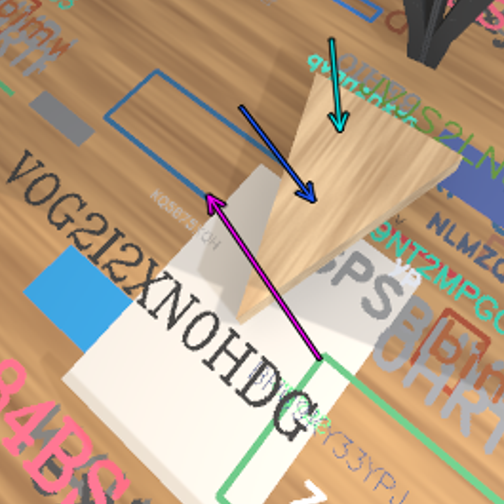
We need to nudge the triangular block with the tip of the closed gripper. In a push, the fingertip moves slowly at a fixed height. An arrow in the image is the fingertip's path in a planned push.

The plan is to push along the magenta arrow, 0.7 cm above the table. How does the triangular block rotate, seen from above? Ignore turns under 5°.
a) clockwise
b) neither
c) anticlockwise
a
